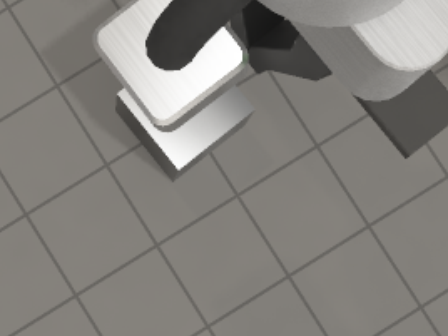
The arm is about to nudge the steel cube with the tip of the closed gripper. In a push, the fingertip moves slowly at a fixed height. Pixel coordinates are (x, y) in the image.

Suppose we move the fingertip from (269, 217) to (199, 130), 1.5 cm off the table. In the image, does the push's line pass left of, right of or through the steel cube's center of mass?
Through it

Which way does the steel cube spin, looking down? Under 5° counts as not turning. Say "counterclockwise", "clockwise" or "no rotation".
no rotation
